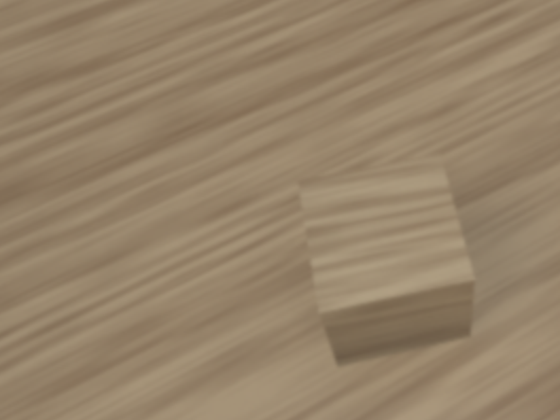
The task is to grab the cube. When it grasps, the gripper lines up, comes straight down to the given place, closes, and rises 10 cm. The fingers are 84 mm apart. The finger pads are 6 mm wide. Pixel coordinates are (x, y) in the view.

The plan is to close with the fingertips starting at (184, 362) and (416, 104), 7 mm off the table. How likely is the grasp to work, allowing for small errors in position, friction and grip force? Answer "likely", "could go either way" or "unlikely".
unlikely
